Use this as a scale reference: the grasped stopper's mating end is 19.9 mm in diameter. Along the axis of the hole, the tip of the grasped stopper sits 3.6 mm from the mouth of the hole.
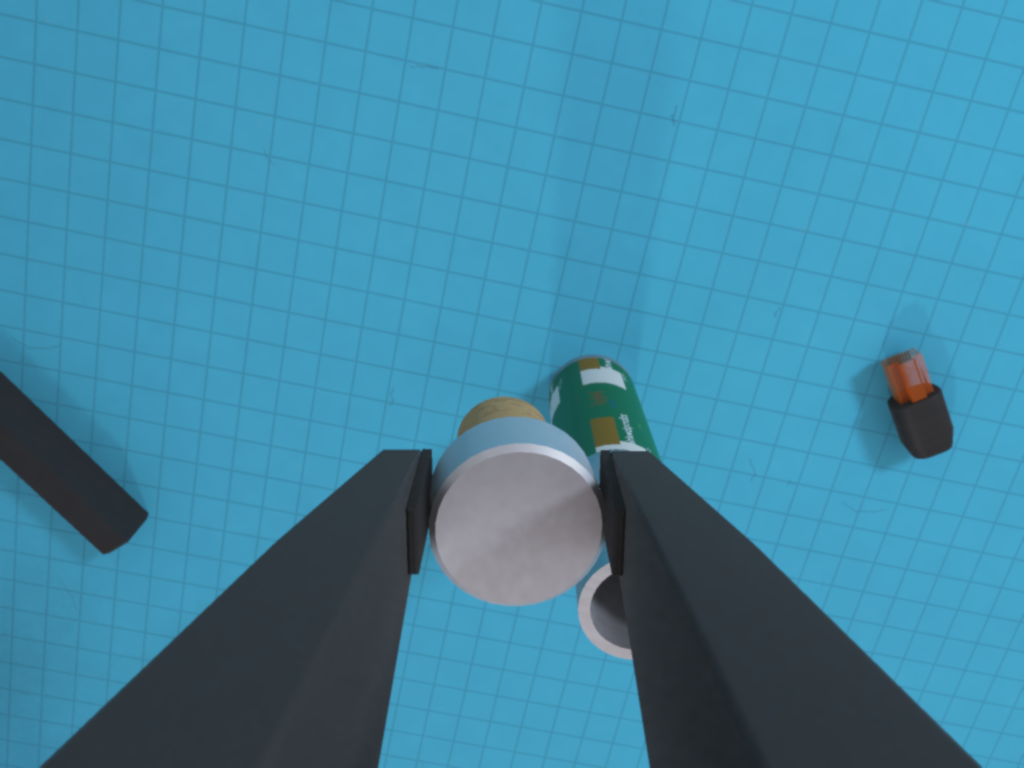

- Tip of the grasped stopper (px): (503, 440)
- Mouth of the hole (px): (638, 608)
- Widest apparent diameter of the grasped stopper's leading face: 93 px
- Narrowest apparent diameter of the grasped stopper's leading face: 86 px
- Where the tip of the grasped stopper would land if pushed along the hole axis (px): (503, 433)
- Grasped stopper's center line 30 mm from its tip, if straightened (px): (500, 512)
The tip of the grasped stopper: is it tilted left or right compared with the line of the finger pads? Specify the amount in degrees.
Left, 4.6 degrees
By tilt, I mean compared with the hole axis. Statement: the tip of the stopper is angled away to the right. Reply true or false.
false
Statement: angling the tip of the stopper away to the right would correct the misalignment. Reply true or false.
true
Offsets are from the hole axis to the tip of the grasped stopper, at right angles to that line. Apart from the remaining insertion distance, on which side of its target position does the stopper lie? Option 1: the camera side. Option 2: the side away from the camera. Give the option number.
1
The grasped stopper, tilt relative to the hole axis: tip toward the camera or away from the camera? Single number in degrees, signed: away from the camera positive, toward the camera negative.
1.0
